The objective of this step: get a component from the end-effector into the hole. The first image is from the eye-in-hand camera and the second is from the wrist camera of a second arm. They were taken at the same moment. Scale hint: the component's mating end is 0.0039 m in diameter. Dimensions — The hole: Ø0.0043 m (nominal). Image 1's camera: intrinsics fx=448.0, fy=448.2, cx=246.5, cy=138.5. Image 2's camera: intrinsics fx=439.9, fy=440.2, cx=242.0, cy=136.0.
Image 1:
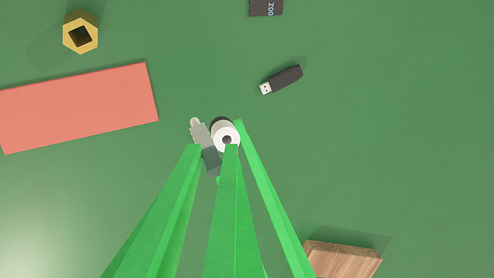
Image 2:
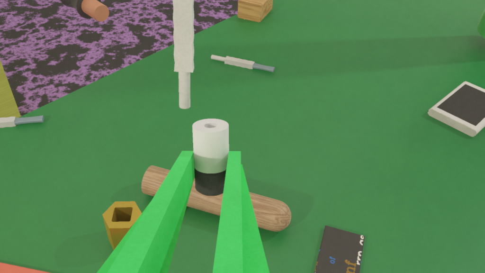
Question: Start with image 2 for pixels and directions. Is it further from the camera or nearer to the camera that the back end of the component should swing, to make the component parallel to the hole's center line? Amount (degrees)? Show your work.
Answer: Tip at x=184, y=106
30 mm back along its center line: x=183, y=21
If it were straight, that would be at x=180, y=20
The difference has a component of 1.1 px nearer to the camera
At about 0.51 px/mm, that's 1.1 / 0.51 = 2.2 mm
Its back end leans asin(2.2 / 30) = 4° that way, so its tip points further from the camera
=> 4 degrees further
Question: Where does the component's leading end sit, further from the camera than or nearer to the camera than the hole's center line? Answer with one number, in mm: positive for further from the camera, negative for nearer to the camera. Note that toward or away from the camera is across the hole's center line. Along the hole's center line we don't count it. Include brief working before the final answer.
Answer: Image 2: tip at x=184, y=106, hole at x=210, y=125
Image 1: tip at x=194, y=121, hole at x=226, y=139
Let g be the gap along the axis, d the offset away from image 2's camera, and s the offset to the right in image 2
s ≈ -8.5 mm
In image 2 it looks 6.8 mm out along the axis: 0.92 g + 0.38 d + 0.01 s = 6.8
In image 1 it looks -13.0 mm out along the axis: 0.28 g - 0.96 d - 0.05 s = -13.0
Solving: g = 1.5 mm, d = 14.4 mm
=> 14.4
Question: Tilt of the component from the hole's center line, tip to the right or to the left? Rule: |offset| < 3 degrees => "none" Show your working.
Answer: Tip at x=184, y=106
30 mm back along its center line: x=183, y=21
If it were straight, that would be at x=180, y=20
The difference has a component of 3.6 px to the right
At about 3.09 px/mm, that's 3.6 / 3.09 = 1.2 mm
Its back end leans asin(1.2 / 30) = 2° that way, so its tip points to the left
=> none
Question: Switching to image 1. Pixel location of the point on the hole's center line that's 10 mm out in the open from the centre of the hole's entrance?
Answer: x=229, y=145
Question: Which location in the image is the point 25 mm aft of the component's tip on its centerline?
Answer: x=202, y=138
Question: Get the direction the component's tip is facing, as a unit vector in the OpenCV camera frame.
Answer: [-0.23, -0.29, 0.93]
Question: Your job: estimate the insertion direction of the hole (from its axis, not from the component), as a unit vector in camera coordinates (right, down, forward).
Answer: [-0.16, -0.25, 0.95]
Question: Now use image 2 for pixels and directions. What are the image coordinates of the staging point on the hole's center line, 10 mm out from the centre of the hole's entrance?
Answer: x=209, y=96
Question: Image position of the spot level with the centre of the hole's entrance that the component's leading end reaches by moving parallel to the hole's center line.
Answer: x=184, y=110
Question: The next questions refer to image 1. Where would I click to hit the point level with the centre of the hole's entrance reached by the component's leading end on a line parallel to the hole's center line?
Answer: x=194, y=120
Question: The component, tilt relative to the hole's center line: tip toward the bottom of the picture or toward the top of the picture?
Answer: up
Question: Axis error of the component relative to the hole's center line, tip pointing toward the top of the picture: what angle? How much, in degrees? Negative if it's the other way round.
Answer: 3
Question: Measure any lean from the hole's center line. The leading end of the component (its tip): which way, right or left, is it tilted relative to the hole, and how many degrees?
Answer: Left, 4°
